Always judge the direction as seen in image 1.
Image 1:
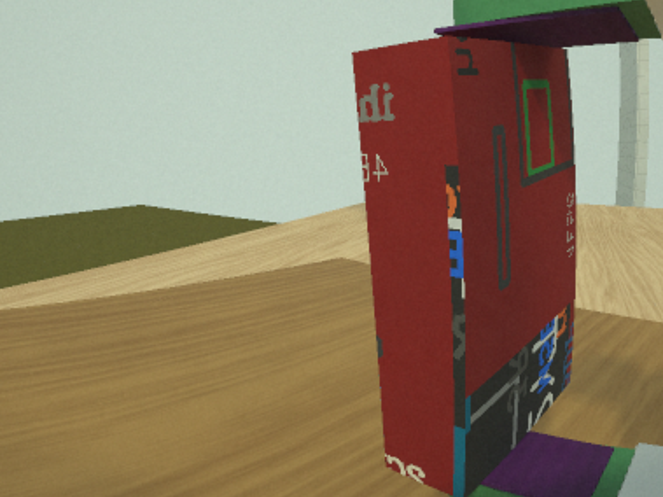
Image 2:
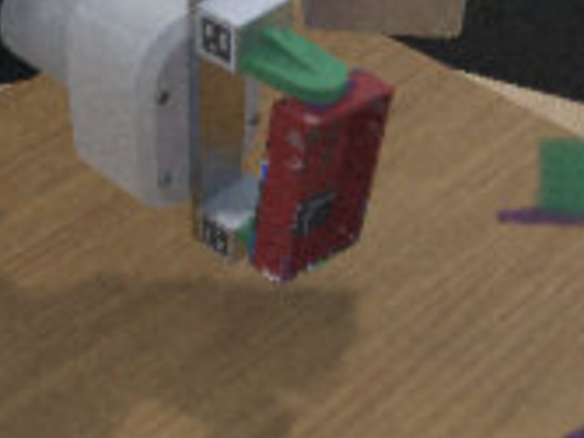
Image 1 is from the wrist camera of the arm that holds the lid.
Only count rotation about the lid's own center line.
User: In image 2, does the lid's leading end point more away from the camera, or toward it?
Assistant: Toward
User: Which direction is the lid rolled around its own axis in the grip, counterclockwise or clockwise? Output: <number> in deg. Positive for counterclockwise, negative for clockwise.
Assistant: 7.6
